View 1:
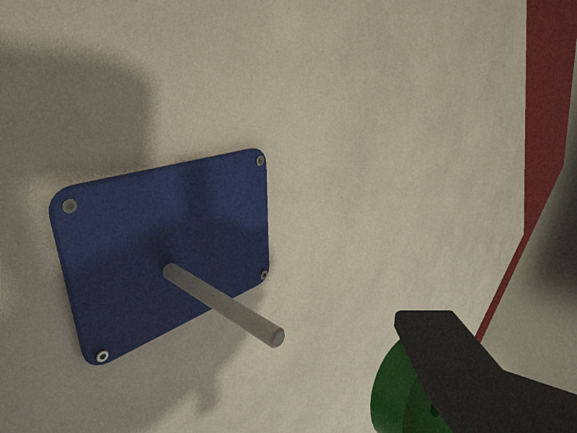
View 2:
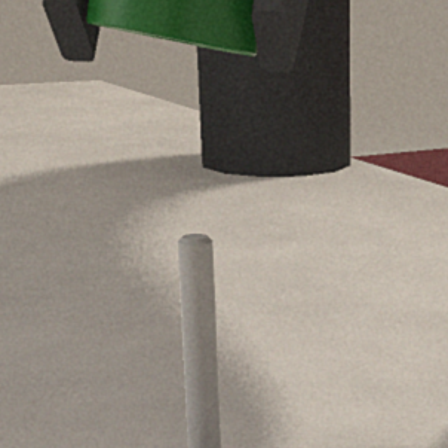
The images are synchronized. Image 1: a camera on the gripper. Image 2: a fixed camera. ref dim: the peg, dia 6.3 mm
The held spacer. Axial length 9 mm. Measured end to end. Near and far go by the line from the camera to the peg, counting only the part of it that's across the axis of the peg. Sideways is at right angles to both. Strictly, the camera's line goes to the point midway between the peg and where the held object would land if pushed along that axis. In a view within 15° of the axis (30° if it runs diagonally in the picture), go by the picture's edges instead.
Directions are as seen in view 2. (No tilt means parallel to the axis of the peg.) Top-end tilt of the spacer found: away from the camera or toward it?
The top end is tilted 6° away from the camera.

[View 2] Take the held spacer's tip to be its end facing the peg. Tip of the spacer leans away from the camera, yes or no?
No

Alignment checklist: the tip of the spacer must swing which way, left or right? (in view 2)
right

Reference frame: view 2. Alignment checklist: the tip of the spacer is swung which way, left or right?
left

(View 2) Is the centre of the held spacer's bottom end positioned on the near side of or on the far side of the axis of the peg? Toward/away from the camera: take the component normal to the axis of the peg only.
near side

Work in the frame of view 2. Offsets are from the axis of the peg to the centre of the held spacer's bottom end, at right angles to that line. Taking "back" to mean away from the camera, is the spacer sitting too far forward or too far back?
too far forward

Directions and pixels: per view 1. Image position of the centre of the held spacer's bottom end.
(405, 383)

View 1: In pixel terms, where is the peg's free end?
(279, 339)

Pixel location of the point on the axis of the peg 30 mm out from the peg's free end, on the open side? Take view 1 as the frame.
(366, 394)

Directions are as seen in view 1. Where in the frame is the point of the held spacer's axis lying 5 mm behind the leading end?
(423, 393)

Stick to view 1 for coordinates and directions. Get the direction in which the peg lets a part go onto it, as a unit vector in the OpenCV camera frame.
[-0.72, -0.24, 0.65]

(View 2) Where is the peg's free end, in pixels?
(194, 236)

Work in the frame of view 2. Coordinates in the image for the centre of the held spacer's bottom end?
(172, 39)

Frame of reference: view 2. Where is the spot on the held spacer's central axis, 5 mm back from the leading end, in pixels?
(176, 8)

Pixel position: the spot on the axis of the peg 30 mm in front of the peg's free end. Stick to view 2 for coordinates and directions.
(186, 64)

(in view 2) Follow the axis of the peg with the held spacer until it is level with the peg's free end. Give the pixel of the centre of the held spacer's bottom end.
(183, 249)

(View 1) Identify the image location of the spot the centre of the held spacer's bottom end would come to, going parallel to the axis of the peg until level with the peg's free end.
(302, 325)
